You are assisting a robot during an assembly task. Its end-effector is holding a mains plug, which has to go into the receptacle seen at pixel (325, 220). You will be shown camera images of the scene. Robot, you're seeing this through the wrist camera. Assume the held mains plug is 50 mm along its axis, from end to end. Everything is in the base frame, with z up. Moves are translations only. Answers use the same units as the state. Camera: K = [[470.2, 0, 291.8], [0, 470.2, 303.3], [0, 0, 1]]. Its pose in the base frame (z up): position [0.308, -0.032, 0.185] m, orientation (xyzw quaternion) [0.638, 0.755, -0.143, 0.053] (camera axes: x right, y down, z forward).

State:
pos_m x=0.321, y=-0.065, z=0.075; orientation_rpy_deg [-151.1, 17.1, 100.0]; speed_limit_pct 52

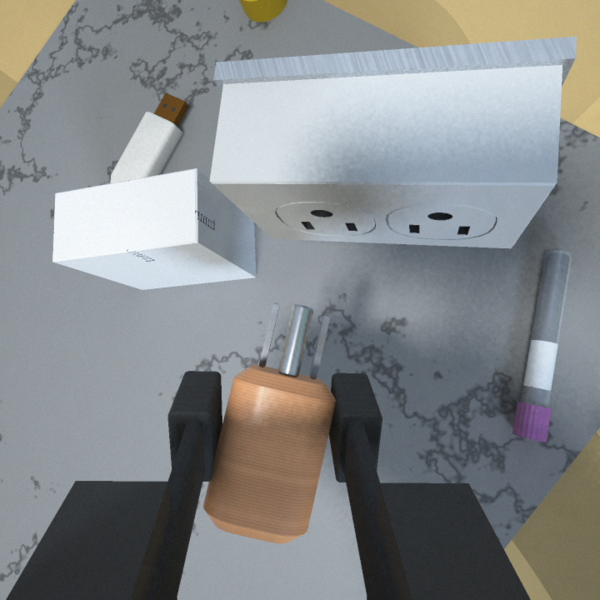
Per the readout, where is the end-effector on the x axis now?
0.321
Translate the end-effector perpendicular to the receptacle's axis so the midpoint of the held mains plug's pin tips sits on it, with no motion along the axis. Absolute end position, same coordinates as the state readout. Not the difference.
x=0.321, y=-0.065, z=0.060
